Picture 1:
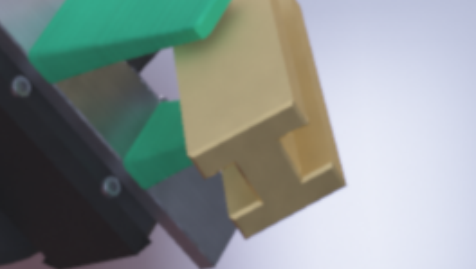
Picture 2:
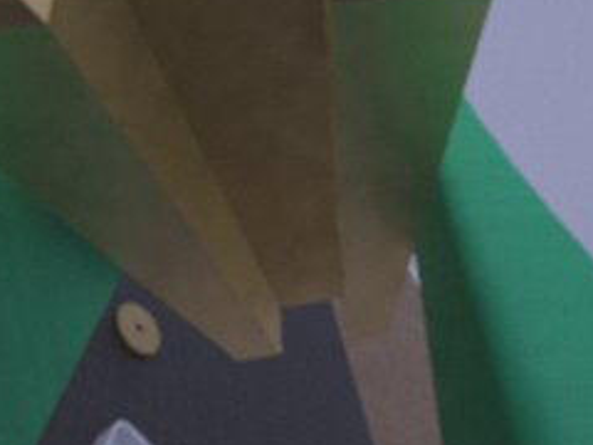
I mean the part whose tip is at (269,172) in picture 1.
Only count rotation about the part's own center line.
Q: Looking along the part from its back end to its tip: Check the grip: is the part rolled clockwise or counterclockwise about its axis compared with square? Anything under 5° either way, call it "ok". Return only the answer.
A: Counterclockwise
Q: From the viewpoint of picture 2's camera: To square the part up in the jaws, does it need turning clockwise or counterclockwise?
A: Clockwise
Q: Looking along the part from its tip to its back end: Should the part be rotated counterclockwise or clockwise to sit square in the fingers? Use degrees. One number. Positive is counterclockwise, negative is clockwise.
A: 6
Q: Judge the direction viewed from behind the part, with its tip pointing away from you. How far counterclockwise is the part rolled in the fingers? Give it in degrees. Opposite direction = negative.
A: 6
